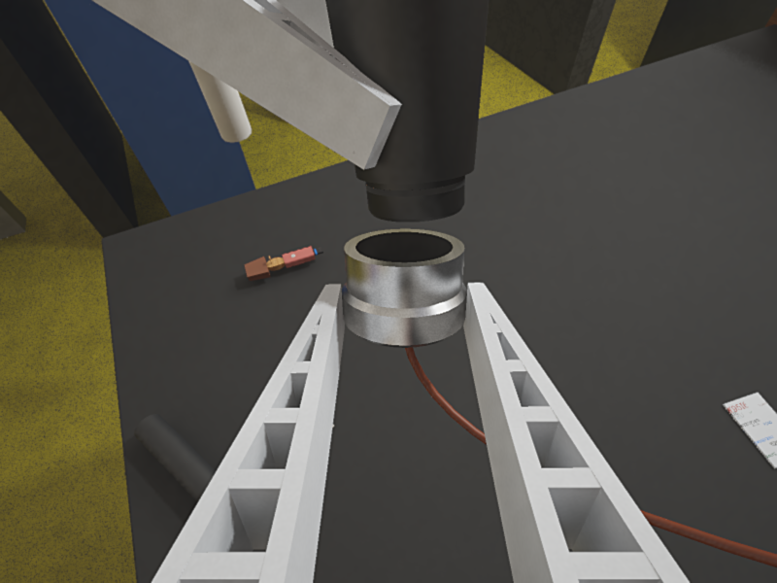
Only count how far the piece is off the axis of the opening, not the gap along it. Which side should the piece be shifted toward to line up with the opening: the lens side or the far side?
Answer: the lens side

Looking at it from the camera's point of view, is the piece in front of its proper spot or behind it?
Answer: behind

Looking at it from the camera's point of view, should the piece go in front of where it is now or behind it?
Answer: front

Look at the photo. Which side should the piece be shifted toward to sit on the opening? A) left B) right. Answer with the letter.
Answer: A

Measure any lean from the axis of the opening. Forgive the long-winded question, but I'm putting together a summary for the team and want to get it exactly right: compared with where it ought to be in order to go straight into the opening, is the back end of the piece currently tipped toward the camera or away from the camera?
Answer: Toward

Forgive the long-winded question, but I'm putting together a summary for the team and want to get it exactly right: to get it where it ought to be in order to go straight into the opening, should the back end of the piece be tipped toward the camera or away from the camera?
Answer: Away

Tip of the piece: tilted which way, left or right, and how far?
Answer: 3° to the right

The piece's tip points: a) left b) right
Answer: b

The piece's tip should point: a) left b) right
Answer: a
